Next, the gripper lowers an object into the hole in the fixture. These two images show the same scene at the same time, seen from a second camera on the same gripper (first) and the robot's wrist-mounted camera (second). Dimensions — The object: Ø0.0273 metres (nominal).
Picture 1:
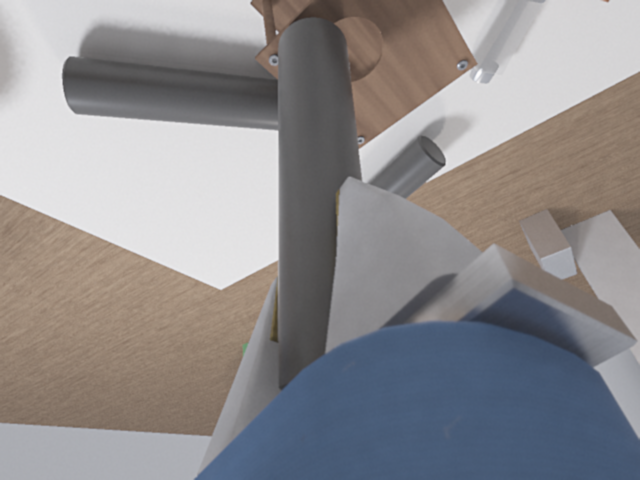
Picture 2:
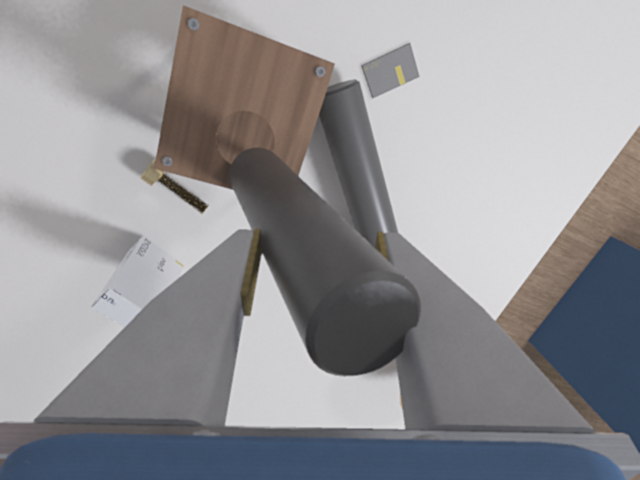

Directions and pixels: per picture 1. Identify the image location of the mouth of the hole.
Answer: x=350, y=52

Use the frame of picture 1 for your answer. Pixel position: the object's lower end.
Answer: x=312, y=47

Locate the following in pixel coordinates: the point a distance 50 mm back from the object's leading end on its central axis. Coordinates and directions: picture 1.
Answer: x=318, y=148

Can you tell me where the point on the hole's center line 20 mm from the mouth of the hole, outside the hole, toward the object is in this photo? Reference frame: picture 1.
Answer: x=360, y=79

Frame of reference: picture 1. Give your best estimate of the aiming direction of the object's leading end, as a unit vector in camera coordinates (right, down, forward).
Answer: [-0.05, -0.90, 0.44]

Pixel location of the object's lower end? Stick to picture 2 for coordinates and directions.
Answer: x=256, y=174

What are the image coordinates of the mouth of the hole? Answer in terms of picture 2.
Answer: x=245, y=140

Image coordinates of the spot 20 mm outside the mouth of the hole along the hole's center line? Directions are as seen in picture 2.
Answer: x=243, y=149

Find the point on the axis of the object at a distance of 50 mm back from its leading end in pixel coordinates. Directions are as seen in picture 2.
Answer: x=281, y=208

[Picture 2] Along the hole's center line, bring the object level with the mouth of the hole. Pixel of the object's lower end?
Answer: x=256, y=173

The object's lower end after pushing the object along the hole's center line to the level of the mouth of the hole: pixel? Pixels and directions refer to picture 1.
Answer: x=311, y=44

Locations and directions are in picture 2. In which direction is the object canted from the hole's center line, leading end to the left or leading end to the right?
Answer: left

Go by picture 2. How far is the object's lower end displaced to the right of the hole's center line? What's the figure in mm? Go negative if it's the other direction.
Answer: 4.3

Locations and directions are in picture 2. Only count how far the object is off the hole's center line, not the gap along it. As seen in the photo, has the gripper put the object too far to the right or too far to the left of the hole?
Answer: It has put it too far to the right.

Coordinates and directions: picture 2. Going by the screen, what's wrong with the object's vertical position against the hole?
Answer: It's low

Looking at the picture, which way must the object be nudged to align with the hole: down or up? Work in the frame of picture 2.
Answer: Up

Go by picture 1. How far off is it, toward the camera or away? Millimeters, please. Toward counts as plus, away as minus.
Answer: +9.1 mm

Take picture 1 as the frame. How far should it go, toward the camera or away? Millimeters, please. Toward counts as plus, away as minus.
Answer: -9.1 mm
